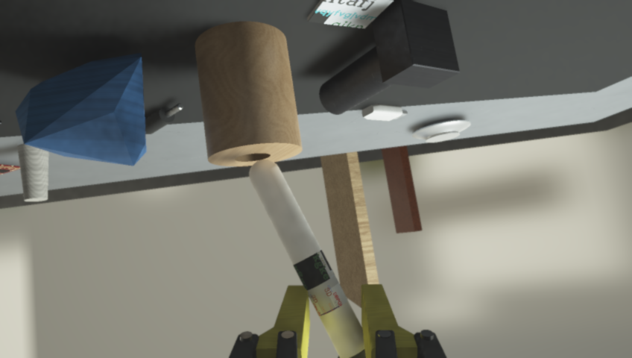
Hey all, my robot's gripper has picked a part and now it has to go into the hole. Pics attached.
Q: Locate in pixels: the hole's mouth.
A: [252, 157]
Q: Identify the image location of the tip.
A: [258, 161]
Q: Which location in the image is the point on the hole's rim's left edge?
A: [235, 159]
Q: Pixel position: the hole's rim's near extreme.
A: [252, 153]
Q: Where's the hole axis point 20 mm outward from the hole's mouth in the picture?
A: [258, 197]
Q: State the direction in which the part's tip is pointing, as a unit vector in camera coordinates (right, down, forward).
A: [-0.47, -0.87, 0.13]
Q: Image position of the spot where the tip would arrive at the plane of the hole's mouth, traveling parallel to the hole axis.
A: [257, 155]
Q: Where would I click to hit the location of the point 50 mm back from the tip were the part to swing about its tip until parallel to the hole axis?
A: [271, 265]
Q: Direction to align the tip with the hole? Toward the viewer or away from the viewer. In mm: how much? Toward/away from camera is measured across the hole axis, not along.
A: Can't tell exactly from this view: somewhere between 1.0 mm toward and 9.0 mm away. A closer look or another angle would help.
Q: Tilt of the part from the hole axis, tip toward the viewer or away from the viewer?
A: Away
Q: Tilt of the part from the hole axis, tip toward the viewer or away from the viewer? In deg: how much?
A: Away, 3°
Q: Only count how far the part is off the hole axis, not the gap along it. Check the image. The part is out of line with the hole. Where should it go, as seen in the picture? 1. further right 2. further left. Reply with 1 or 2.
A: 2
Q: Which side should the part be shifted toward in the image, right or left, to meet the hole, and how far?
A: Left, 2.2 mm
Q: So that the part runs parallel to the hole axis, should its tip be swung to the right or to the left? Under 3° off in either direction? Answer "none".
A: Right
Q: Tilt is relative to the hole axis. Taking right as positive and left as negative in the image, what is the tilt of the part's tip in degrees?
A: -19°
